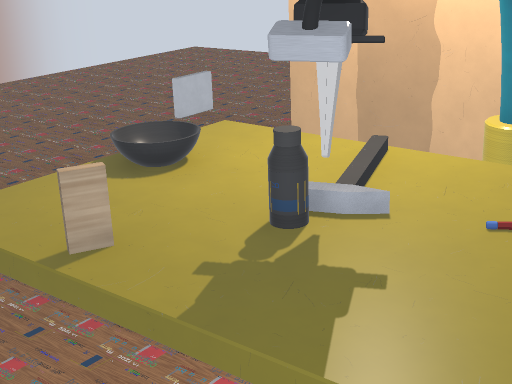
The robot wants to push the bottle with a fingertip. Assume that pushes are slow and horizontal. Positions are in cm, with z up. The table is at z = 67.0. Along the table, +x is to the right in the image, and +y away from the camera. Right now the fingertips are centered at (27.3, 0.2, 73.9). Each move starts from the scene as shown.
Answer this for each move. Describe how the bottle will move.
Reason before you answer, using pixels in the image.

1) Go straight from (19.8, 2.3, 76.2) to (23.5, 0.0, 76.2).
Center of mass: (288, 181)
Path: (251, 132) to (288, 137)
The push is 9.2 cm up, and the edge of the base is 2.1 cm past the center of mass.
Tipping takes table friction over about 0.2, and most tables have more.
Answer: It starts to tip over.

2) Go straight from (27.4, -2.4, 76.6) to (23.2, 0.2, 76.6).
Center of mass: (288, 181)
Path: (328, 137) to (285, 132)
The push is 9.6 cm up, and the edge of the base is 2.1 cm past the center of mass.
Tipping takes table friction over about 0.2, and most tables have more.
Answer: It starts to tip over.
